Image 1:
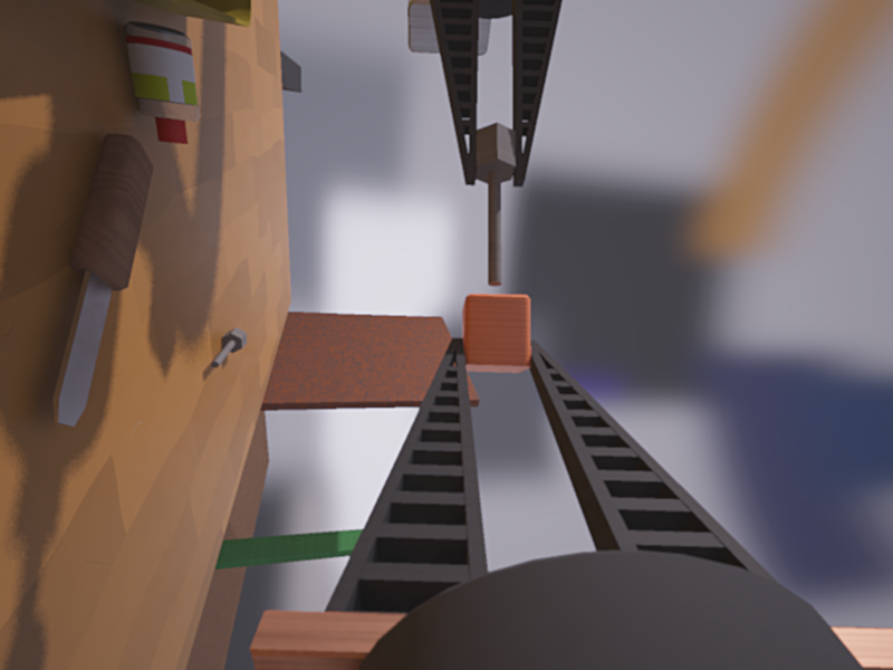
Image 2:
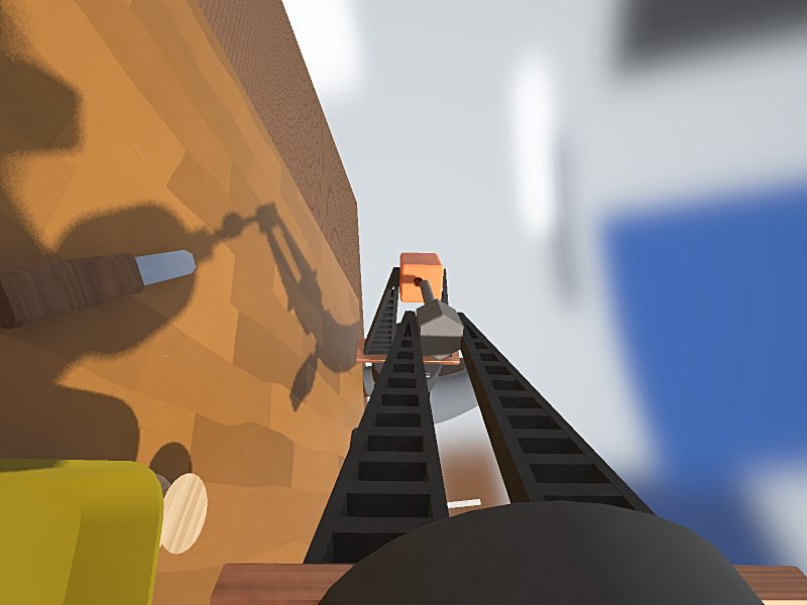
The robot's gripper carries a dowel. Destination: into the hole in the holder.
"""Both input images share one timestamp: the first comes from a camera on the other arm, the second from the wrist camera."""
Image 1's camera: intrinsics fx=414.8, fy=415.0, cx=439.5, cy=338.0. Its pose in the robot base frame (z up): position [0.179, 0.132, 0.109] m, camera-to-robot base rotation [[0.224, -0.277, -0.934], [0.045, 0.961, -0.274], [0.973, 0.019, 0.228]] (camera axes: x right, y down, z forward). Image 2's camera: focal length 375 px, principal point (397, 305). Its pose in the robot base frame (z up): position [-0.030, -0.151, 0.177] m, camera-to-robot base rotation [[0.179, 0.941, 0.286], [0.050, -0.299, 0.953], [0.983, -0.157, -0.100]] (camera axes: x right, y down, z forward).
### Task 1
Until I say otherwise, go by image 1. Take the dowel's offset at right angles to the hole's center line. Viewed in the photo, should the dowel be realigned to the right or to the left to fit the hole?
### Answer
Left

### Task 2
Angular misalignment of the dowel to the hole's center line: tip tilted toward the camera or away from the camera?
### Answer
toward

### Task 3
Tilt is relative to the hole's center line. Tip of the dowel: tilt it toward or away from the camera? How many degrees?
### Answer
Away, 3°

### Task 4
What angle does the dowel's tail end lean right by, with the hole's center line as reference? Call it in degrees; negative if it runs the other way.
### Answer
0

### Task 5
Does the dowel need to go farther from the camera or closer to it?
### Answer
Closer to the camera, by 2.1 mm.

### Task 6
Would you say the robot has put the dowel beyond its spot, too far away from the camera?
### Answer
Yes
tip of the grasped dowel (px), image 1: (494, 284)
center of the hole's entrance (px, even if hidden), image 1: (488, 302)
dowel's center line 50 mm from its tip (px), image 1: (494, 181)
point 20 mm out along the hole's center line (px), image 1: (488, 257)
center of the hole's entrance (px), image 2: (417, 282)
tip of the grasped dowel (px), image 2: (424, 284)
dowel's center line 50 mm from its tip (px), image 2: (434, 316)
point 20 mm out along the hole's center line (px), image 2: (420, 294)
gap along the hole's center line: 8.8 mm
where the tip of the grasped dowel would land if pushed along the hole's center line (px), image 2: (423, 279)
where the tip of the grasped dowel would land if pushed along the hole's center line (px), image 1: (494, 304)
